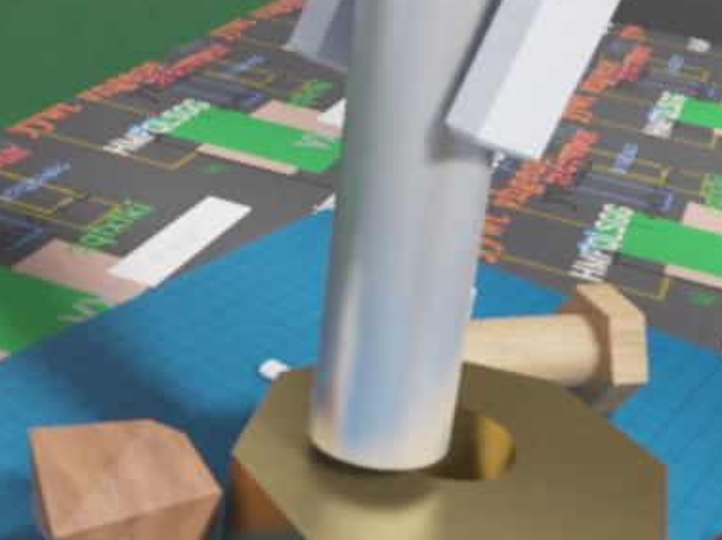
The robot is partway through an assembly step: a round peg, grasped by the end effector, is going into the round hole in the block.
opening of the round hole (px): [446, 439]
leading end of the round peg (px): [378, 436]
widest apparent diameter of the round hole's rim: 143 px
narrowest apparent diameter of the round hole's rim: 74 px
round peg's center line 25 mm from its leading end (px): [392, 327]
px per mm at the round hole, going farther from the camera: 2.4
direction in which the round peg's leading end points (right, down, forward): [-0.09, 0.92, 0.39]
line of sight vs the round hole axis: 58°
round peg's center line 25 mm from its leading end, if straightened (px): [397, 334]
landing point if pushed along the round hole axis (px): [375, 451]

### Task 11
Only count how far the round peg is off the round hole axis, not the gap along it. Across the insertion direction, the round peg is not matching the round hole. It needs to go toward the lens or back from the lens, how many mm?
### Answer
Back from the lens, 11 mm.

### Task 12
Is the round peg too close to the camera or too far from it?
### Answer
Too close

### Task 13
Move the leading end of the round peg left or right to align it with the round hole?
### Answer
right

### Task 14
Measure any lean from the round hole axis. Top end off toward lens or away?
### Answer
away

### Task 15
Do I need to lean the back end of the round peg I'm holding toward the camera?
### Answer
Yes.

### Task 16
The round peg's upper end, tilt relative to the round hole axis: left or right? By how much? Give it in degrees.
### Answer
3° left

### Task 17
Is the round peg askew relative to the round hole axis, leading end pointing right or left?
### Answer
right
